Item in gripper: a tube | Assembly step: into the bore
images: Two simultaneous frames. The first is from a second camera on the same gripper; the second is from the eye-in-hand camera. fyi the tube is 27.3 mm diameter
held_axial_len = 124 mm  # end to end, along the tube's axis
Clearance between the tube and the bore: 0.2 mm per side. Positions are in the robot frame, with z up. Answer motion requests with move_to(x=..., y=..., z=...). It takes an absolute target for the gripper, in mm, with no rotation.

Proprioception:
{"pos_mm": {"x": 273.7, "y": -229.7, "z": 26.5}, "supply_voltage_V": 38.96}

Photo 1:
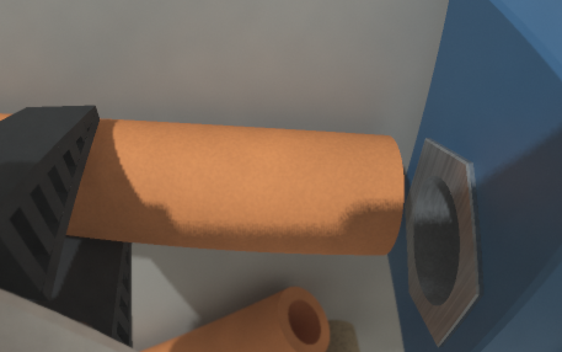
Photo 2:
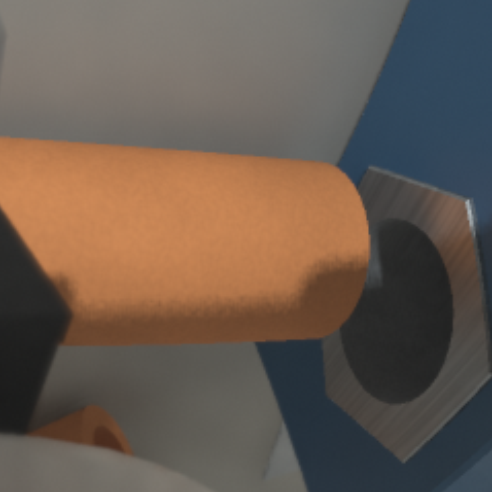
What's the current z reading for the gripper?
26.5
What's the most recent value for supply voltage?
38.96 V
